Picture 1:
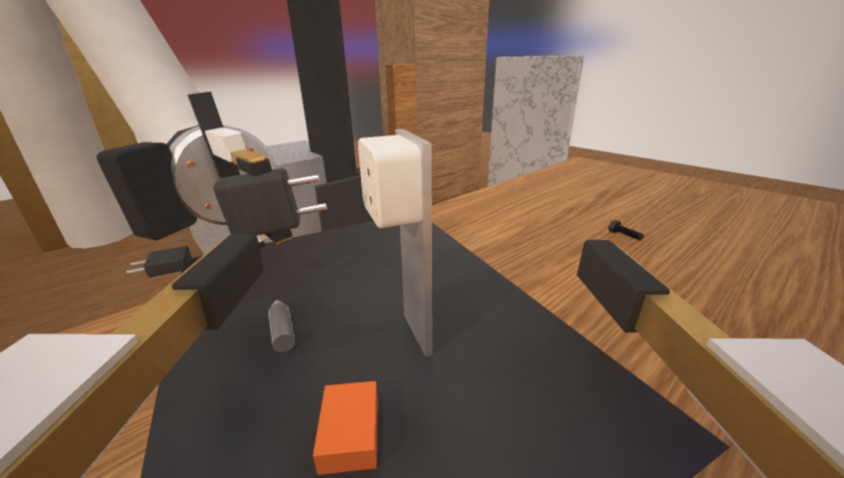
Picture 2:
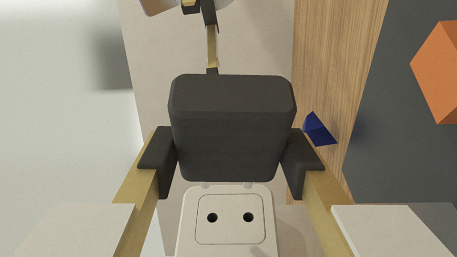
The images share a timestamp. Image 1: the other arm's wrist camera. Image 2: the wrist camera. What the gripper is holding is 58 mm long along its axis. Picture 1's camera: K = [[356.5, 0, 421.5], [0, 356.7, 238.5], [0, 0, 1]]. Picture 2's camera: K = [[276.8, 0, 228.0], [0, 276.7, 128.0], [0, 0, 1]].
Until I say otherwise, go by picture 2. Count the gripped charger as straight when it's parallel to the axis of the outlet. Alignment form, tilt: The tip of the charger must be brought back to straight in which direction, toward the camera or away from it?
The tip must be brought back 8° toward the camera.
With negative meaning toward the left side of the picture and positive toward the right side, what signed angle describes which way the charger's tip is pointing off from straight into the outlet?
-5°
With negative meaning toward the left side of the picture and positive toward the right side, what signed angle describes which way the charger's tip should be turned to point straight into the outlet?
+5°
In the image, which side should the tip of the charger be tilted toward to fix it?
Right
